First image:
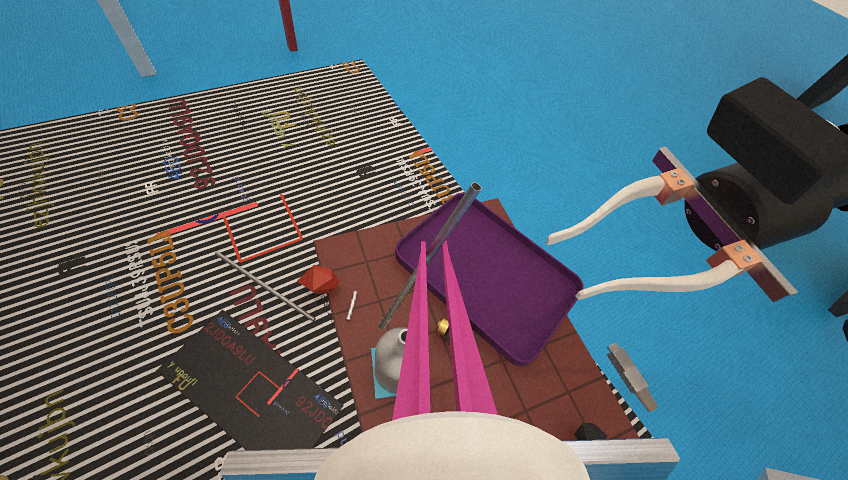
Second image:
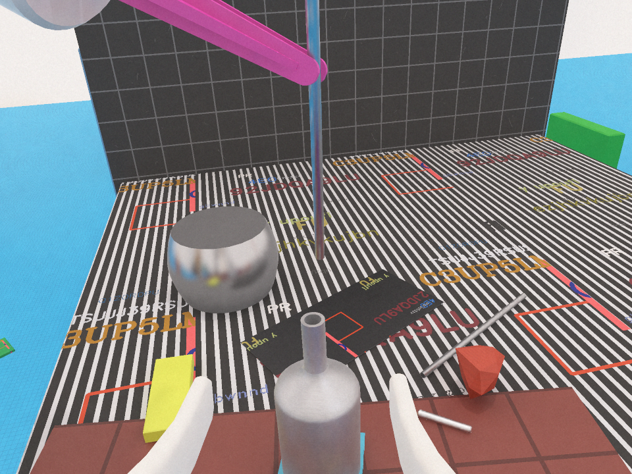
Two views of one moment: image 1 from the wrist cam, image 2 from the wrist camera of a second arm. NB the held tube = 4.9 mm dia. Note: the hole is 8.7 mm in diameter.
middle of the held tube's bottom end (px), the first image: (381, 326)
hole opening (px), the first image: (406, 336)
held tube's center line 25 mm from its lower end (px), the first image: (391, 311)
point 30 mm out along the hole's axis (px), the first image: (409, 323)
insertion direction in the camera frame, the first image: [-0.13, 0.54, 0.84]
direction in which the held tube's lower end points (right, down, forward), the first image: [-0.36, 0.58, 0.73]
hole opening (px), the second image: (312, 319)
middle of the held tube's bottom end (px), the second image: (319, 256)
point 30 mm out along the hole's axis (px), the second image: (309, 268)
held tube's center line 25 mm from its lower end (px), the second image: (318, 219)
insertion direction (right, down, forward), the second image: [0.04, 0.88, 0.47]
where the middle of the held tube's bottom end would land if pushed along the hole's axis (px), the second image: (321, 296)
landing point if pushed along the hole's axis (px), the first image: (380, 337)
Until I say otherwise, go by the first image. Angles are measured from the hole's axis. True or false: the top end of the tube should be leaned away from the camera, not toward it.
False
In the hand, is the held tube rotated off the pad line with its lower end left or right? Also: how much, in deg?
23 degrees left
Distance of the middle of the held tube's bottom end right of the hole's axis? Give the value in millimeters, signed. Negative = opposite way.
-19.5
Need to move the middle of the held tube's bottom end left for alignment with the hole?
no
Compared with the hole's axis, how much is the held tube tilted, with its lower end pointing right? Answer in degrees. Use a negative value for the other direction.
-13
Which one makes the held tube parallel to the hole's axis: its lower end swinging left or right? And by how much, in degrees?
13 degrees right
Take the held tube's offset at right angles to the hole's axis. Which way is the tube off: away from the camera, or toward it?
toward
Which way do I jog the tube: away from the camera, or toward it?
away
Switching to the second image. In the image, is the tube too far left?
No
